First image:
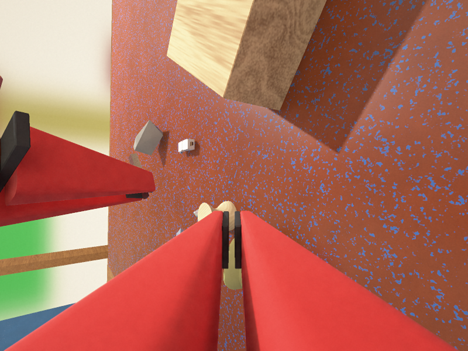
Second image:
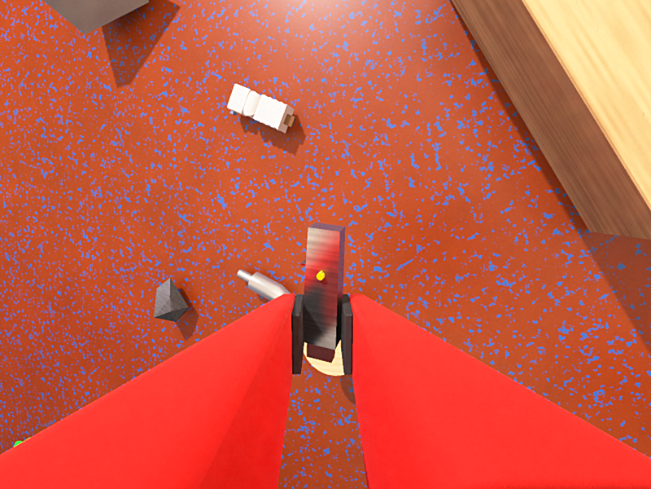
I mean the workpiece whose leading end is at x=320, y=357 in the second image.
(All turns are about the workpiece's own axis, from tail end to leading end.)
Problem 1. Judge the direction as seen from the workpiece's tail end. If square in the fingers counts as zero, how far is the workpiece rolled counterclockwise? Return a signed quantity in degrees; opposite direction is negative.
-18

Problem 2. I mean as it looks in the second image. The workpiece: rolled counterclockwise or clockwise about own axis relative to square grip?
clockwise

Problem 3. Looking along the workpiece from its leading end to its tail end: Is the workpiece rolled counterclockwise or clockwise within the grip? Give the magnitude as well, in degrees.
18 deg counterclockwise

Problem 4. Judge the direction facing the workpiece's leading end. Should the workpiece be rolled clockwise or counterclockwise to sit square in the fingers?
clockwise
